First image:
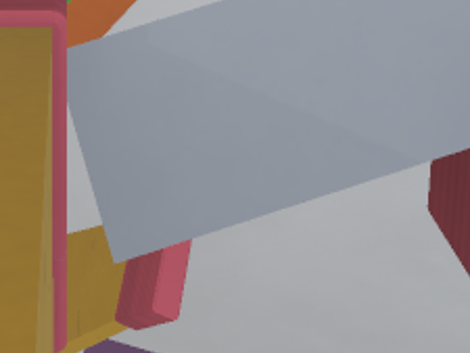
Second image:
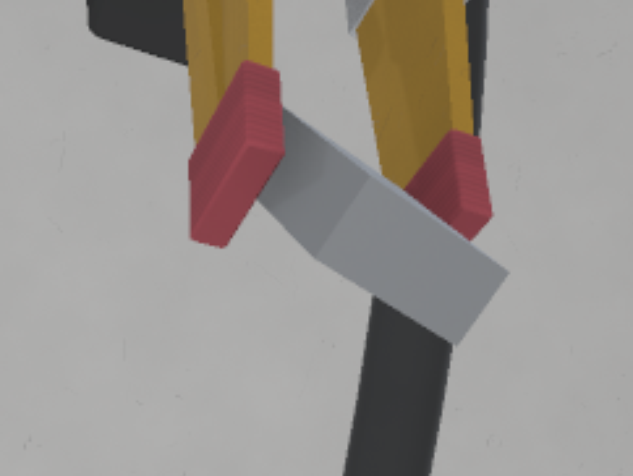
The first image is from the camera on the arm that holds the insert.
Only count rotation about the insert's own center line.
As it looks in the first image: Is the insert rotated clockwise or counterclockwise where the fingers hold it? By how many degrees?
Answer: Counterclockwise, 17 degrees
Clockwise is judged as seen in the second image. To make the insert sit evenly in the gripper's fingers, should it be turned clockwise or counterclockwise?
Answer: Counterclockwise
